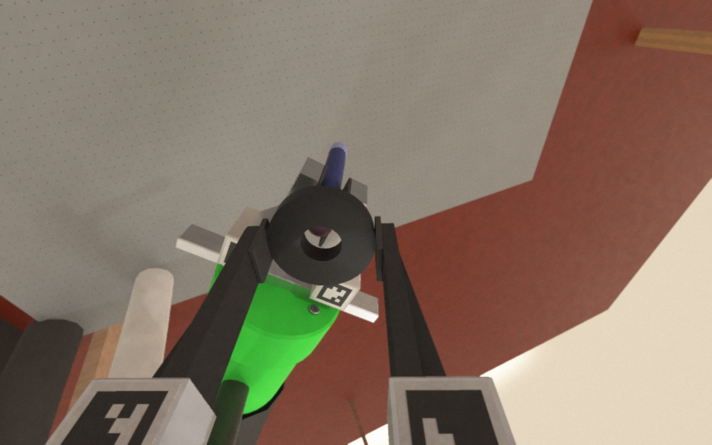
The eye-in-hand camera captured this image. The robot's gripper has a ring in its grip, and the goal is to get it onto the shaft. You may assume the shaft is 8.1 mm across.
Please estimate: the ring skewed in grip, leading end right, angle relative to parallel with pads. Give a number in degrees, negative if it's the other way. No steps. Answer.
0
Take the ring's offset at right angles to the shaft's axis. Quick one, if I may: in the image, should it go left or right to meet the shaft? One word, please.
left
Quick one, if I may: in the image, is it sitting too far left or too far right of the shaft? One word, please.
right
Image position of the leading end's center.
(323, 232)
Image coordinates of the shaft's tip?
(319, 228)
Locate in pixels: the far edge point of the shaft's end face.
(317, 235)
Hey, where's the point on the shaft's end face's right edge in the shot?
(327, 230)
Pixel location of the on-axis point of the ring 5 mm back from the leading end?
(322, 240)
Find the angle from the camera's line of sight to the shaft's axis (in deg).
32
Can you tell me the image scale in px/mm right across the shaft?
3.1
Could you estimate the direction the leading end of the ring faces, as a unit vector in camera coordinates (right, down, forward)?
[0.02, -0.50, 0.87]
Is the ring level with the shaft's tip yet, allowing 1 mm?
Yes
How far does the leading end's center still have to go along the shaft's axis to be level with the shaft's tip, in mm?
0.7 mm
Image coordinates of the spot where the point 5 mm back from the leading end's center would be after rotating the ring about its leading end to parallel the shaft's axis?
(322, 240)
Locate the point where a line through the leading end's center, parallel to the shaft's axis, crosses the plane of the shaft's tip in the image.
(324, 231)
